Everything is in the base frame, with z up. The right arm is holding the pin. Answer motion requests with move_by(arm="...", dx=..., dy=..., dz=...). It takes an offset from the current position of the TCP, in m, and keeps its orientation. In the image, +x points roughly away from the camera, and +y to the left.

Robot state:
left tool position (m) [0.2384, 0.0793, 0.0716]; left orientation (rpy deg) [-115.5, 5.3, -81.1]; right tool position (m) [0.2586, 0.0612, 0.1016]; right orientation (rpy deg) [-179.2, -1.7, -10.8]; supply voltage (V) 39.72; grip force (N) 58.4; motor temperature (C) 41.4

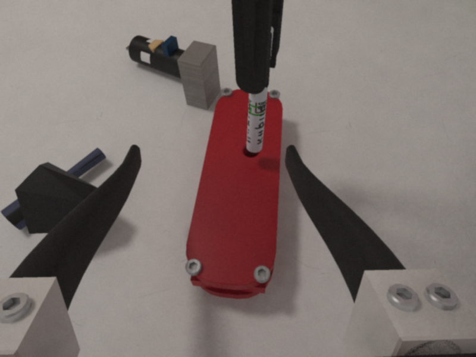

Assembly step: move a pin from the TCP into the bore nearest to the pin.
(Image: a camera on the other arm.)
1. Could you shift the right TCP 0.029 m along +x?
move_by(arm="right", dx=0.0290, dy=0.0000, dz=0.0000)
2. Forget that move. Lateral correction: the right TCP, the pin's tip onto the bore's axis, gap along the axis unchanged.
move_by(arm="right", dx=0.0062, dy=0.0021, dz=0.0000)
